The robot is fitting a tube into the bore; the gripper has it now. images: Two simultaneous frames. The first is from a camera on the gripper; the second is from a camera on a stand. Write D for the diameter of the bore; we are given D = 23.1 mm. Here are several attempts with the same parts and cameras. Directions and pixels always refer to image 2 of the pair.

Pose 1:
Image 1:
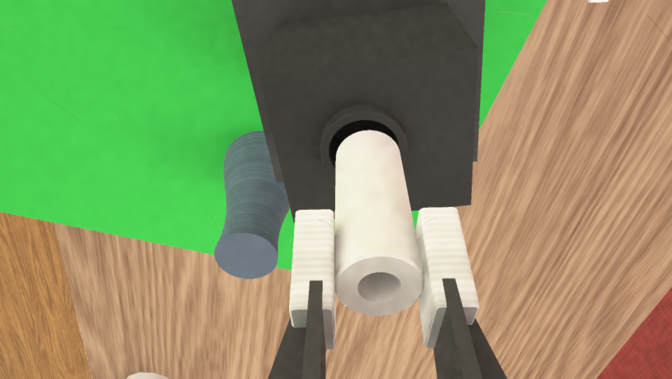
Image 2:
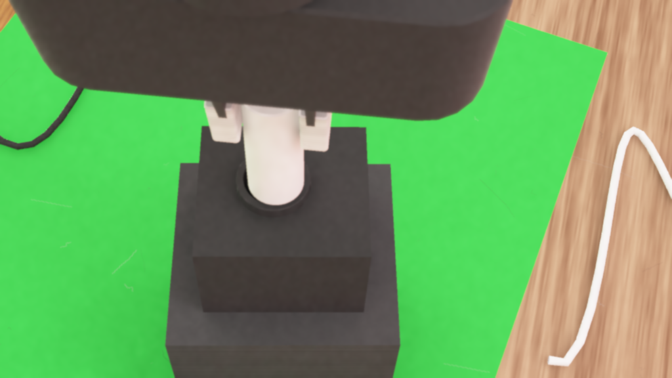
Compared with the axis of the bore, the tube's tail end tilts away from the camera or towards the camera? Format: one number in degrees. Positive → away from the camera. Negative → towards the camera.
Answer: 0
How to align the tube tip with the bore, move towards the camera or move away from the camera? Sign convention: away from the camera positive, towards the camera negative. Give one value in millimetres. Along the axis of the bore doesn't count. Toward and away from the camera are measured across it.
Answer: +2.2
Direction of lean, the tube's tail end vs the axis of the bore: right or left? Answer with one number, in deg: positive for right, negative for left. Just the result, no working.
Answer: 0
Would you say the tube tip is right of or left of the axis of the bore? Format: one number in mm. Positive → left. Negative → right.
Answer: -1.0
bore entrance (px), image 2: x=273, y=178
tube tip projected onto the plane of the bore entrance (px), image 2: x=276, y=182
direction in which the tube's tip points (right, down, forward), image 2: [-0.03, 0.53, 0.85]
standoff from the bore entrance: 1.3 mm

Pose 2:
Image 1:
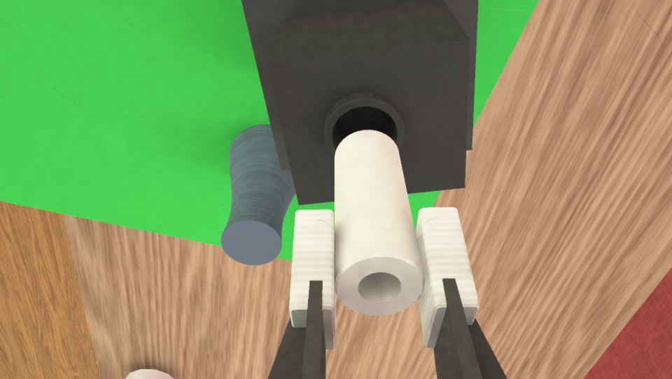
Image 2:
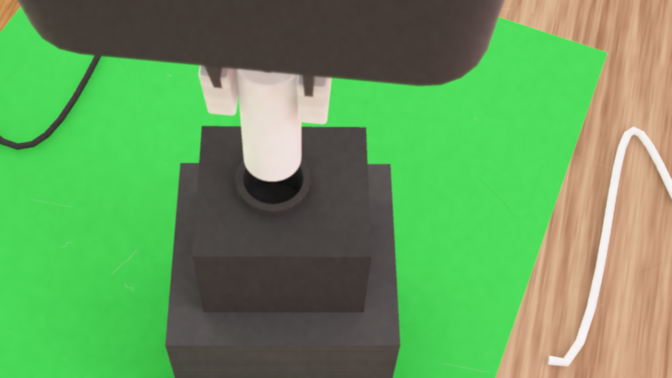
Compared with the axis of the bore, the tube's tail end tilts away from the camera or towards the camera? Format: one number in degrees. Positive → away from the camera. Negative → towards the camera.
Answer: 0
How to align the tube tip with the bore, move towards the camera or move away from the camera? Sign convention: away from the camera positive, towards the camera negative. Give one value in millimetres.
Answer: 0.0
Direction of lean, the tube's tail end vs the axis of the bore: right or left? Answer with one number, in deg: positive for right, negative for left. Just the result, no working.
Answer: 0
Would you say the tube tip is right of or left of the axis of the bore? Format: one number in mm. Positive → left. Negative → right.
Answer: 0.0
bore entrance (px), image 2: x=273, y=178
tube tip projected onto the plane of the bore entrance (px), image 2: x=273, y=178
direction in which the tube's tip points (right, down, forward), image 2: [-0.03, 0.53, 0.85]
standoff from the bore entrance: 14.6 mm

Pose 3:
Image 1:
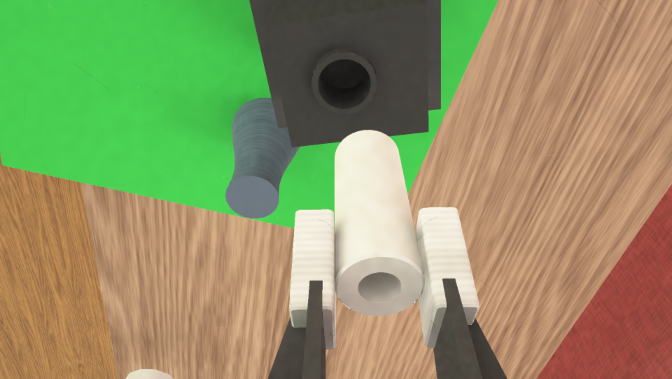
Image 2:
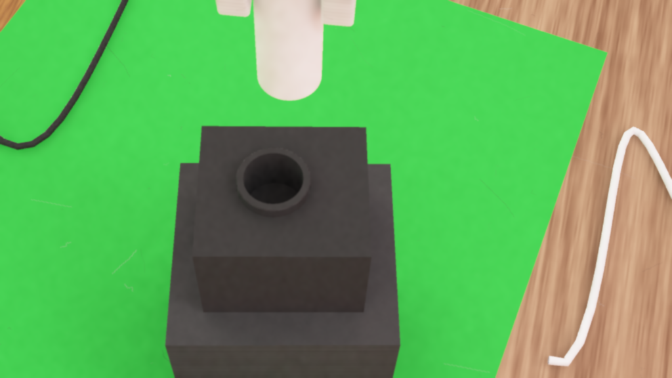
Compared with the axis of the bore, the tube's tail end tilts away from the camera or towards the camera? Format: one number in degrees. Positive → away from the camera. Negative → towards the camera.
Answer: 0
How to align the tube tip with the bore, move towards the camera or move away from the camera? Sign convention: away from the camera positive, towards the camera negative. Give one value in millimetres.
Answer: -0.6
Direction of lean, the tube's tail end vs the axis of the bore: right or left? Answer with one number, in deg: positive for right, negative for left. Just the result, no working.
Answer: 0
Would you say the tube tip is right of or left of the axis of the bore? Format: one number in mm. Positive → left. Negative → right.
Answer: -6.6
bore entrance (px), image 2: x=273, y=178
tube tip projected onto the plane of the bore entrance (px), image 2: x=290, y=176
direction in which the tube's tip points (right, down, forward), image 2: [-0.03, 0.53, 0.85]
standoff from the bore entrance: 62.4 mm
